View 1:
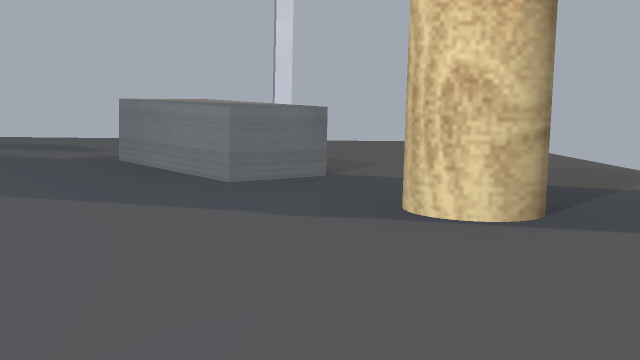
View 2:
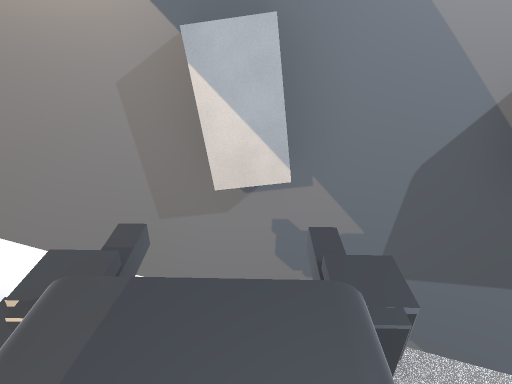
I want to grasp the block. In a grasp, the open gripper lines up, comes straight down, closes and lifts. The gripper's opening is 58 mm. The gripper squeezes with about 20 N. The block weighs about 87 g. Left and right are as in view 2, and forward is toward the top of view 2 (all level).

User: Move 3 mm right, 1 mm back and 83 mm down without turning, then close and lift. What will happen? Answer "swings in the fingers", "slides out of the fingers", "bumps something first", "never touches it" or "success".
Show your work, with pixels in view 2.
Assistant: Open fingertips: (195, 151) and (293, 152)
Their height above the table: 10 mm
Way in: clear.
The fingers overlap it by 16 mm from their tips.
Width at the pads: 44 mm
Once gripped, the pads press on it about 5° from head-on.
Weight: about 87 g
Center of mass: (242, 106), 28 mm horizontally from the middle of where it's gripped
The pads can hold that.
Answer: success

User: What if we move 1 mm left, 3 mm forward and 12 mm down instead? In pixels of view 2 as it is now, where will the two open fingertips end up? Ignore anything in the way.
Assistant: (154, 209) and (302, 212)

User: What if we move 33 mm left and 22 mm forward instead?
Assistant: (38, 178) and (212, 181)
